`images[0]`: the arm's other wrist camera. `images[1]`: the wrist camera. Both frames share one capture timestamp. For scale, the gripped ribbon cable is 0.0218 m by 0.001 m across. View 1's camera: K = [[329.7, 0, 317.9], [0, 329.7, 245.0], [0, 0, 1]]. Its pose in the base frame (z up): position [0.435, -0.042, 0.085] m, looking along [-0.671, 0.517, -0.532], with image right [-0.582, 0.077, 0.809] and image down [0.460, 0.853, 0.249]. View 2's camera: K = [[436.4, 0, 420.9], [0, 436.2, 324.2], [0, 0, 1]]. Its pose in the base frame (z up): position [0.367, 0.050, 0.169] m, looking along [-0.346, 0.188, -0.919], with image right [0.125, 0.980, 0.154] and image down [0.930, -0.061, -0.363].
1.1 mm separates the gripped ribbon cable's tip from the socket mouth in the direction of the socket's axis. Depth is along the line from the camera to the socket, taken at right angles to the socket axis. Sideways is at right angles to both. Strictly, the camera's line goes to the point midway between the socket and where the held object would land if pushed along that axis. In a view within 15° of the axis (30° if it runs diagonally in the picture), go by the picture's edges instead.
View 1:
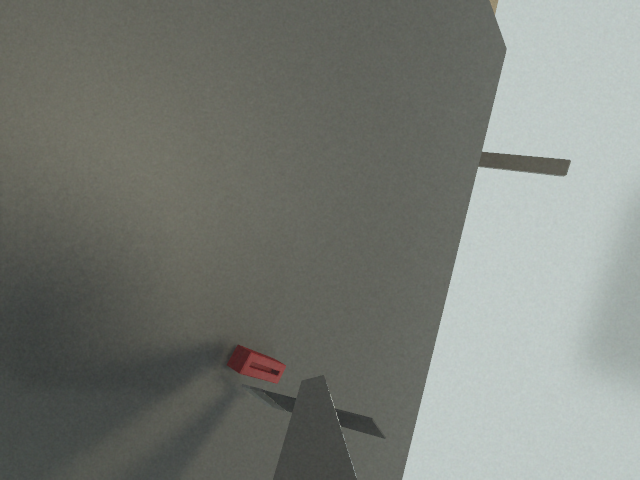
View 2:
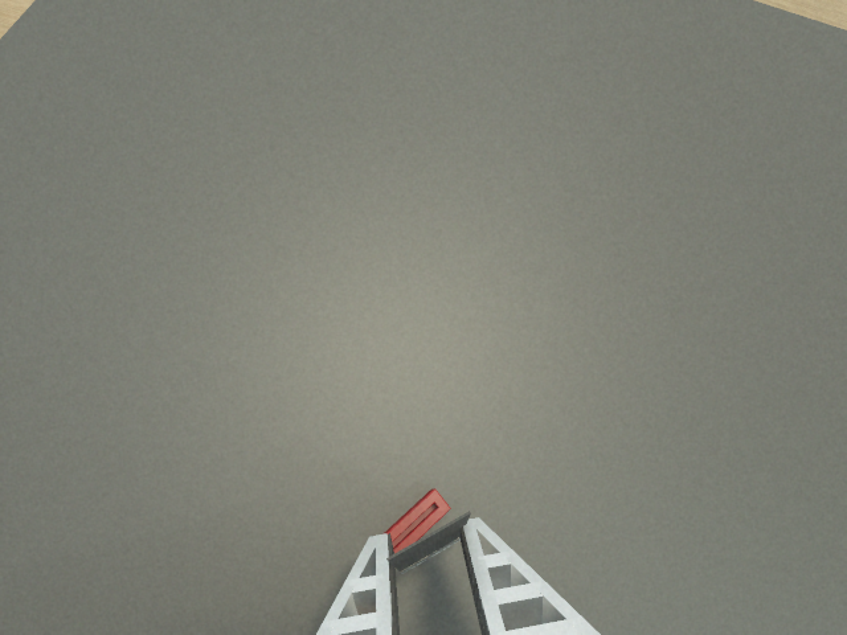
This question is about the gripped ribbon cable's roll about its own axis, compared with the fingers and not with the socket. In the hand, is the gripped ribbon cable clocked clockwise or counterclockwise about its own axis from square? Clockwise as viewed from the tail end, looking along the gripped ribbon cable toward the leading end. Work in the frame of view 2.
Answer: Counterclockwise
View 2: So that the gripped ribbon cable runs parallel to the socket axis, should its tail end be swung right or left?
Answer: Right
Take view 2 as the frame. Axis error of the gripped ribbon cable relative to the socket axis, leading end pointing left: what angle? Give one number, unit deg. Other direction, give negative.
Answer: -10
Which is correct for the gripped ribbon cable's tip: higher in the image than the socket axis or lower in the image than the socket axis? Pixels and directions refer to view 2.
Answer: Lower
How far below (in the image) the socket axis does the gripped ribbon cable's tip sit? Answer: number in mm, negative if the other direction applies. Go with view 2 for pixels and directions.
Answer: 8.0
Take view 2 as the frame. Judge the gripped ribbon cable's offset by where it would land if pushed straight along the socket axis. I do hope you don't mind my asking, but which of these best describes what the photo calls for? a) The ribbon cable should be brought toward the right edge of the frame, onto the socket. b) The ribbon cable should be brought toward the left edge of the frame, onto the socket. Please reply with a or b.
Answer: b
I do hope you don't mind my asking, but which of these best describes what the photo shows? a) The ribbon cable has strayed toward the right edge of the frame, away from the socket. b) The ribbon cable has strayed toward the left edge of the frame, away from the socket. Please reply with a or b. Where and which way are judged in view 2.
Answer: a
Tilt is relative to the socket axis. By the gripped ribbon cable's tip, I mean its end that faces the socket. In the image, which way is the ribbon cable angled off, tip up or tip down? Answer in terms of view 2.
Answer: Tip down
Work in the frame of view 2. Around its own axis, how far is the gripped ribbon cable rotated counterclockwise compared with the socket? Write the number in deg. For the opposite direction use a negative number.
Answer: -14
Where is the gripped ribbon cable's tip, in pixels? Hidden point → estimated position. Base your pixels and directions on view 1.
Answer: (254, 395)
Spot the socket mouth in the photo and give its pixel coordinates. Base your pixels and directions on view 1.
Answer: (265, 369)
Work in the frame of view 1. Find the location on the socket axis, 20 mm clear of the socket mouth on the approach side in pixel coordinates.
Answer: (303, 393)
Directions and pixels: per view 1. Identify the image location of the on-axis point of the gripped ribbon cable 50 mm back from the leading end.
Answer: (375, 428)
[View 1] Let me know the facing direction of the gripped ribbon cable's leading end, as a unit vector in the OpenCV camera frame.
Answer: [-0.89, -0.01, 0.45]
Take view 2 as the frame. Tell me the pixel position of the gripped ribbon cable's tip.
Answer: (431, 555)
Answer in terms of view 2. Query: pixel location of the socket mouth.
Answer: (411, 528)
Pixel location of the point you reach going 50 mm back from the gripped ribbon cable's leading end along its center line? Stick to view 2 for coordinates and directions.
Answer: (429, 536)
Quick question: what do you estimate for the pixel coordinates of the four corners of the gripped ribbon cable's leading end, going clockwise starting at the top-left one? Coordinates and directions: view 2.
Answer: (401, 571), (459, 537), (460, 540), (402, 574)
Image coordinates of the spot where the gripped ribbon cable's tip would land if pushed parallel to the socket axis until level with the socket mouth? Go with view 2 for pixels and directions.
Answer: (430, 555)
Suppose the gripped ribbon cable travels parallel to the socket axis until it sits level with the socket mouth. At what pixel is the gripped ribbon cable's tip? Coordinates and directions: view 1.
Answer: (252, 394)
